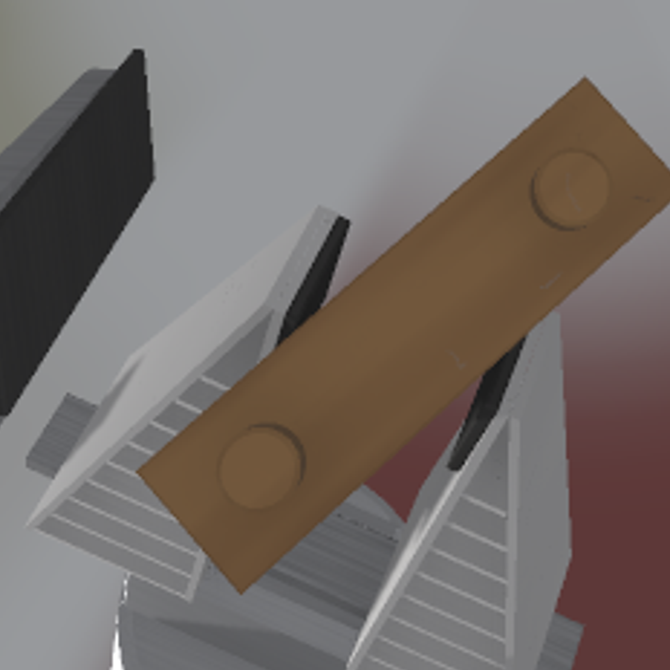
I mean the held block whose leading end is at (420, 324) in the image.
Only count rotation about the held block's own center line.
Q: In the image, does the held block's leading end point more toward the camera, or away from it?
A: toward

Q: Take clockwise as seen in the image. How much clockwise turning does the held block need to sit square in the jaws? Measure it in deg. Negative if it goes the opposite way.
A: -24

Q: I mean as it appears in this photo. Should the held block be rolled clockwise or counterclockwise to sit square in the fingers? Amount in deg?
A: 24 degrees counterclockwise

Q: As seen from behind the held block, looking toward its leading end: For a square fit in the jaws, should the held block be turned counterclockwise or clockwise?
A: clockwise

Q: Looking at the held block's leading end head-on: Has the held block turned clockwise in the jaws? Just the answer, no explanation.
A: yes
